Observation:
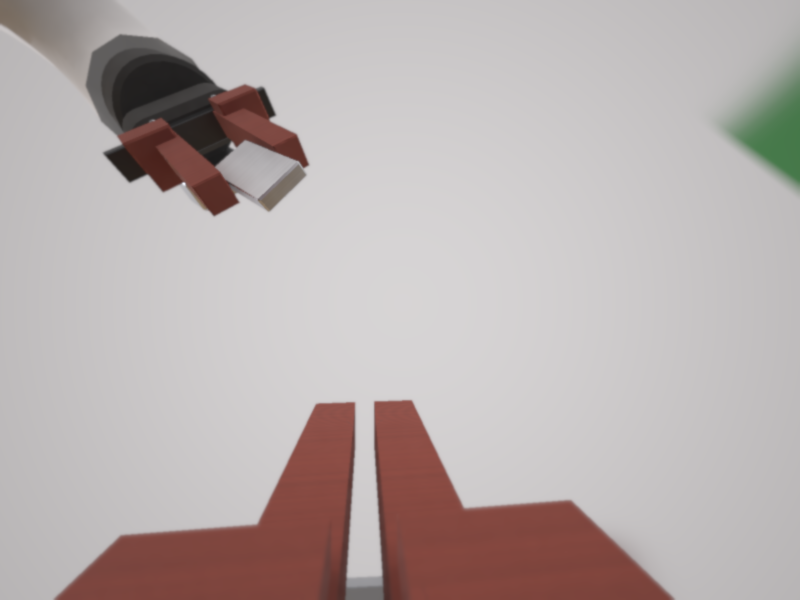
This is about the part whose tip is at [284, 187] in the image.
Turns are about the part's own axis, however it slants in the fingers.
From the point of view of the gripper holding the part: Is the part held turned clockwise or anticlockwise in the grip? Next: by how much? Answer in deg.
Clockwise, 12 degrees
